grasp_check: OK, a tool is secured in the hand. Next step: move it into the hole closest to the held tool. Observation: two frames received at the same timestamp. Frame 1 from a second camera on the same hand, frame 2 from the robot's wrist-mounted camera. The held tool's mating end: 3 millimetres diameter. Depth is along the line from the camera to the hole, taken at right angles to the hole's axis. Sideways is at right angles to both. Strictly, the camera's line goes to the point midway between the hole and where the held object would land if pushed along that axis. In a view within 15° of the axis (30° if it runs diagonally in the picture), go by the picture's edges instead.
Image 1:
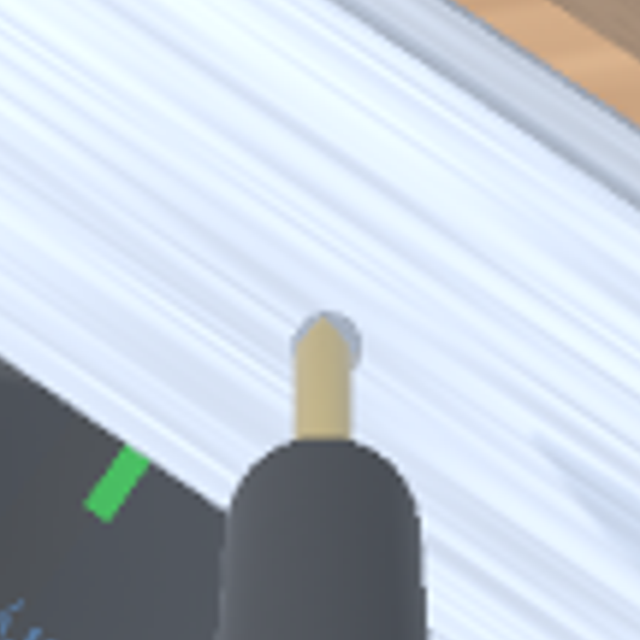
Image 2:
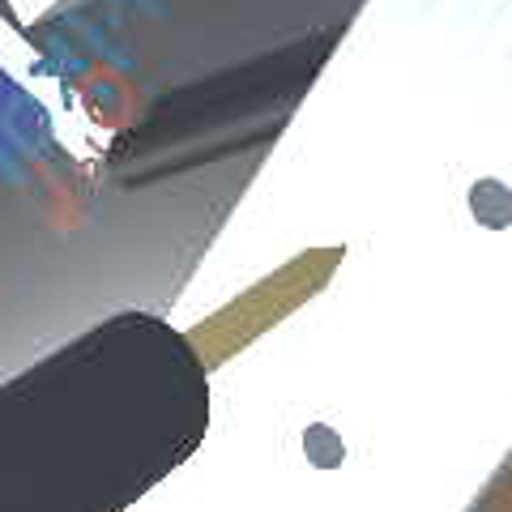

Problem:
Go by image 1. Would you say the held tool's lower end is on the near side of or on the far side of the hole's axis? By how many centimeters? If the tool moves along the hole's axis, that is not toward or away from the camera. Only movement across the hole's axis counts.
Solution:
Near side, 0.6 cm
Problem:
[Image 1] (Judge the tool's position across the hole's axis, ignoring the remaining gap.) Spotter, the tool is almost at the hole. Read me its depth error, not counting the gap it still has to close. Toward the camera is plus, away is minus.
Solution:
+6 mm
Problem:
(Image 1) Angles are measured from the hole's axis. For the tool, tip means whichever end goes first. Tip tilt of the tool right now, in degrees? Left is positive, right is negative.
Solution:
+2°
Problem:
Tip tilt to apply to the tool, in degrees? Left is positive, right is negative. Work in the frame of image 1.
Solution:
-2°
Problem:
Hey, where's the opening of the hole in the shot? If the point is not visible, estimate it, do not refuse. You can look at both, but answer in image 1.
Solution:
(328, 346)
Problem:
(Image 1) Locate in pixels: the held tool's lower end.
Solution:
(323, 321)
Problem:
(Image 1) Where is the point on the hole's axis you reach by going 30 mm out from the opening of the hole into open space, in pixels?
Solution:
(302, 617)
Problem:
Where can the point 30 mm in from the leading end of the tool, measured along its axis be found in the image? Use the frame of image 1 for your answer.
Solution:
(323, 612)
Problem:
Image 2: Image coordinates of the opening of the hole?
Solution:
(492, 203)
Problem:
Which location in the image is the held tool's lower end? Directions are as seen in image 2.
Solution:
(345, 246)
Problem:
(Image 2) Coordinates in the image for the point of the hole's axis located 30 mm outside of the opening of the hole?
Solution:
(274, 398)
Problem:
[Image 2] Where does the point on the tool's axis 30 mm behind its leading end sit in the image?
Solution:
(66, 446)
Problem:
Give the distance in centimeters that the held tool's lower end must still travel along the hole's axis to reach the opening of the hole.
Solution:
1.1 cm
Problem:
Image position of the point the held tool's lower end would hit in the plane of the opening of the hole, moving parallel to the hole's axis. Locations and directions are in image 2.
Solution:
(418, 188)
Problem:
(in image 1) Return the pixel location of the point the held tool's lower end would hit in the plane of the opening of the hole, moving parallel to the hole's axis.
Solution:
(331, 241)
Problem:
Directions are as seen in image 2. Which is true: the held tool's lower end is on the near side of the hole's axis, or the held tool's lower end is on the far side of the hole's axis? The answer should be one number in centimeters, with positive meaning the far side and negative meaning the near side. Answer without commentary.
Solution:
0.4
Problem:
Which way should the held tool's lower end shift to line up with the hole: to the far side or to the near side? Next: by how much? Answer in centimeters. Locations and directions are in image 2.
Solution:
Near side, 0.4 cm
